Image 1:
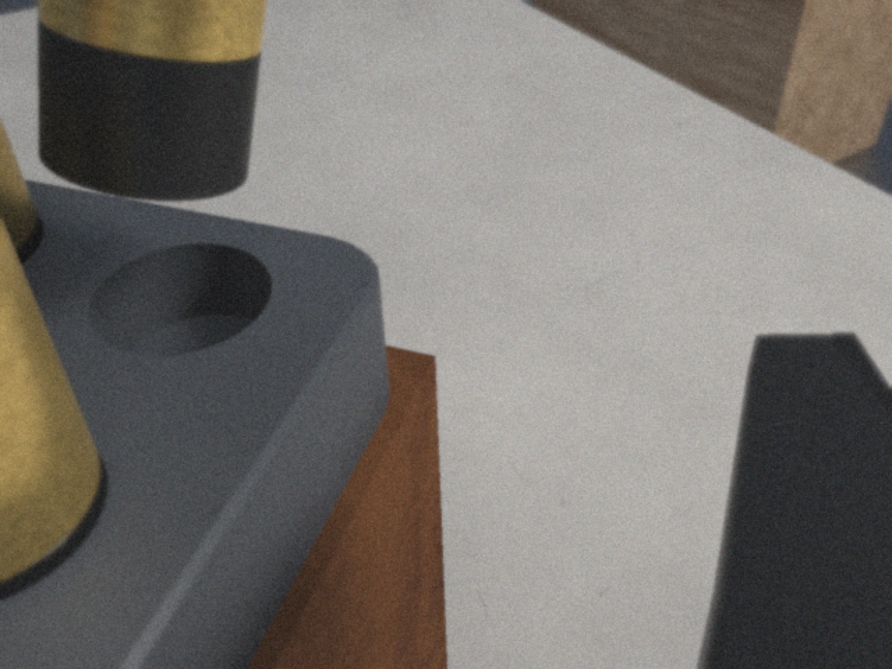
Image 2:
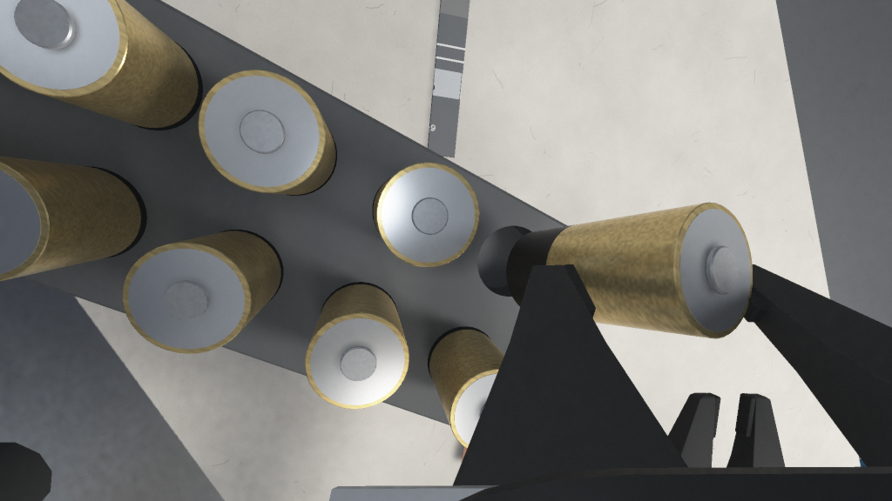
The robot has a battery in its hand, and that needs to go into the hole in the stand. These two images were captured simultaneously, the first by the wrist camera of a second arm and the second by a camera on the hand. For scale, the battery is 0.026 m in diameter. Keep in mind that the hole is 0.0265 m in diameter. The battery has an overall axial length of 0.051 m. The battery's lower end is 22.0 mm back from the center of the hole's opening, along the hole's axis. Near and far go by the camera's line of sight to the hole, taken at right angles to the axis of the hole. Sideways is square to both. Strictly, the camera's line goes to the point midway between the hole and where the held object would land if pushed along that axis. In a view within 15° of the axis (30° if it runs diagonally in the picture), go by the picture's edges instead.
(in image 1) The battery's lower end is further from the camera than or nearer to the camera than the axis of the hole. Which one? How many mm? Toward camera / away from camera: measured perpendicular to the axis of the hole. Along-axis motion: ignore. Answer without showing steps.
0 mm
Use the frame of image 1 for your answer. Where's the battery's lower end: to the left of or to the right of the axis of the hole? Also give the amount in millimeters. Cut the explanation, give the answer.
0 mm
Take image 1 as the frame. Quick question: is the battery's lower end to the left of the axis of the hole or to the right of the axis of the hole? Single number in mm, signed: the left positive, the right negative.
0
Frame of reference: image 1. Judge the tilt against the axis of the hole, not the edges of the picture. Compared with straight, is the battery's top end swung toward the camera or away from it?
The top end is swung away from the camera.
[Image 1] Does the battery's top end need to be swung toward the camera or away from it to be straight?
The top end needs to be swung toward the camera.
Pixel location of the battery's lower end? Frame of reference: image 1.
(147, 164)
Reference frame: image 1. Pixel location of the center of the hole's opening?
(181, 295)
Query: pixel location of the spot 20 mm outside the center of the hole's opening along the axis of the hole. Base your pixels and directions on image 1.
(149, 177)
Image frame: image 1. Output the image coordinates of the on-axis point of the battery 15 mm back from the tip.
(153, 49)
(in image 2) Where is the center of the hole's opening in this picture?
(511, 261)
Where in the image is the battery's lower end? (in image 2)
(539, 272)
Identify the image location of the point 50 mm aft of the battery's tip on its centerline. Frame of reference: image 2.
(718, 270)
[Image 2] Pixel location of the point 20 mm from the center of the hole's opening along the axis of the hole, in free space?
(536, 271)
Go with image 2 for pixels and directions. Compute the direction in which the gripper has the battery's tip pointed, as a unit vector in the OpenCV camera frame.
[-0.44, 0.04, 0.90]
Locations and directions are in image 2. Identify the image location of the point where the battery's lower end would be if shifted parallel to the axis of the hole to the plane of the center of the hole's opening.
(512, 261)
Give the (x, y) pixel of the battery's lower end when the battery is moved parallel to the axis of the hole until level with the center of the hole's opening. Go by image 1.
(182, 295)
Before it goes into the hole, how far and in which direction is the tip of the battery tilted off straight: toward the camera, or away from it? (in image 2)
9° toward the camera
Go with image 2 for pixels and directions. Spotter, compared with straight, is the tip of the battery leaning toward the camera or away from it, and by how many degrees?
Toward the camera, 9°
